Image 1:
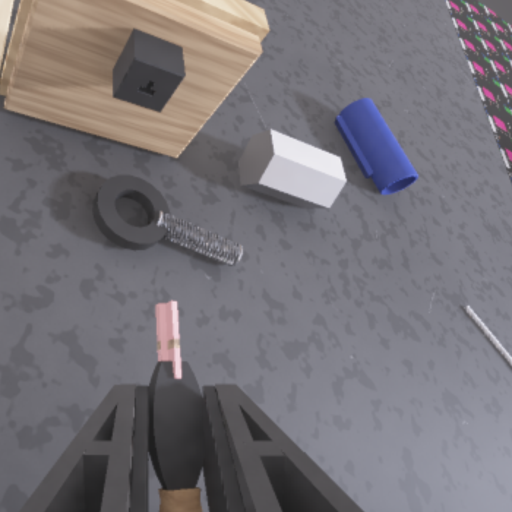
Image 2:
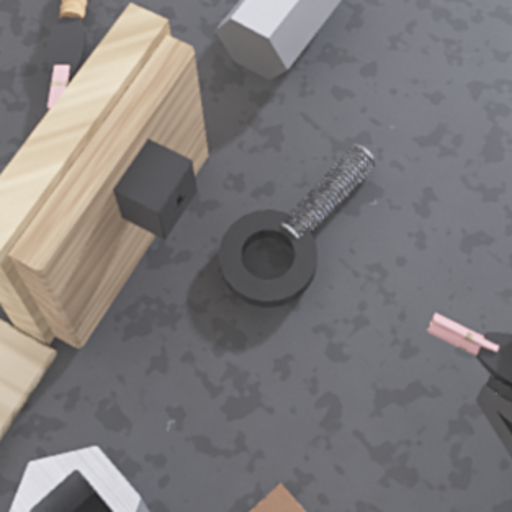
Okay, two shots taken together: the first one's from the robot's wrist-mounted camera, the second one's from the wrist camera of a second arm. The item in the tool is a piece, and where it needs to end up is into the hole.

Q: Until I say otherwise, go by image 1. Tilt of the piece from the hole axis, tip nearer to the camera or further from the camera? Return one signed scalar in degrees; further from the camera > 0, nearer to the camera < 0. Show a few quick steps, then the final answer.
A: If it were straight, the piece would be seen about 69° from end-on
It's seen about 77° from end-on
Its back end leans 77 - 69 = 8° further from the camera, so its tip points nearer to the camera
=> -8

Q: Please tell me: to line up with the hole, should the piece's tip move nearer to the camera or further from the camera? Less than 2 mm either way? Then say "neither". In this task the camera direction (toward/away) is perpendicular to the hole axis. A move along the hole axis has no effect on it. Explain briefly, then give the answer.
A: Image 1: tip at (169,303), hole at (148,87)
Image 2: tip at (432,320), hole at (179,201)
Let g be the gap along the axis, d the offset away from image 1's camera, and s the offset to the right in image 1
s ≈ 1.7 mm
In image 1 it looks 39.6 mm out along the axis: 0.67 g + 0.74 d - 0.01 s = 39.6
In image 2 it looks 56.7 mm out along the axis: 0.95 g + 0.29 d - 0.04 s = 56.7
Solving: g = 60.0 mm, d = -0.8 mm
=> neither
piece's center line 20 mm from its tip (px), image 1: (175,417)
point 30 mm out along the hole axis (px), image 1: (153,180)
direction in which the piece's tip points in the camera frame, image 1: [-0.03, -0.91, 0.40]
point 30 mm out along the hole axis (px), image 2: (300,262)
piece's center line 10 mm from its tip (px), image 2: (478,343)
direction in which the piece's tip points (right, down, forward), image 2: [-0.89, -0.43, 0.13]
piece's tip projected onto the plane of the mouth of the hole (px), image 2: (181,194)
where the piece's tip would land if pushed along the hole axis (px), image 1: (154,85)

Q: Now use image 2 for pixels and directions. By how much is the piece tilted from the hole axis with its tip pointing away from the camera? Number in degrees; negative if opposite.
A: -8

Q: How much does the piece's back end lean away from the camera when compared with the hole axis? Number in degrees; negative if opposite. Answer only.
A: 8
